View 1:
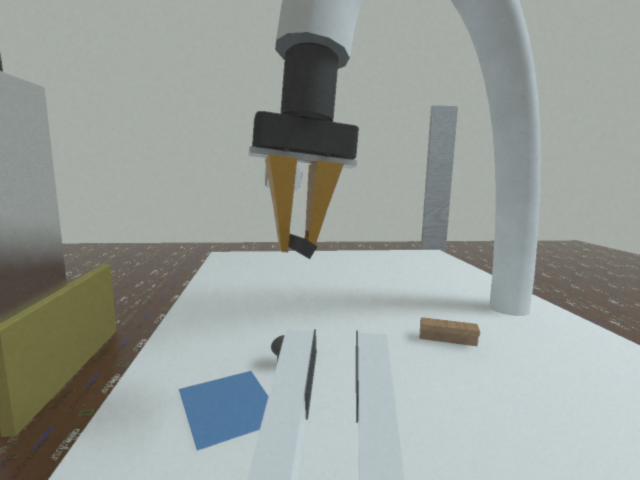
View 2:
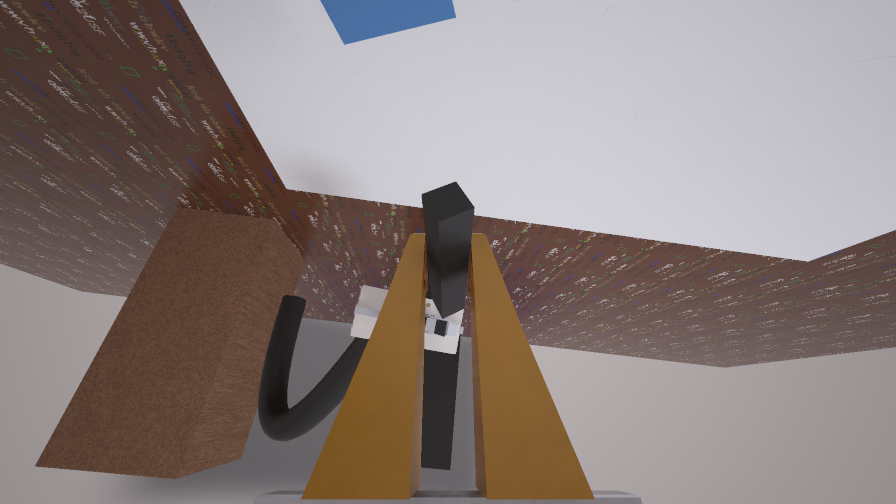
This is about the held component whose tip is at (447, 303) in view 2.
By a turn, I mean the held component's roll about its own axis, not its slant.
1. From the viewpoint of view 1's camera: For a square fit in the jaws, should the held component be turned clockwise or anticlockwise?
Anticlockwise

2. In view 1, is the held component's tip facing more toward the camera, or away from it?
Toward

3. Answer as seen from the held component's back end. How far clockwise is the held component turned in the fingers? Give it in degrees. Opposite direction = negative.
-26.9

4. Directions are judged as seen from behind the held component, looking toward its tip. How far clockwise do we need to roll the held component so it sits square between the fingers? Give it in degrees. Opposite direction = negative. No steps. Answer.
+26.9

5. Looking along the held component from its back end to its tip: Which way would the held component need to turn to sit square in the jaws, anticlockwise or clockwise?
Clockwise
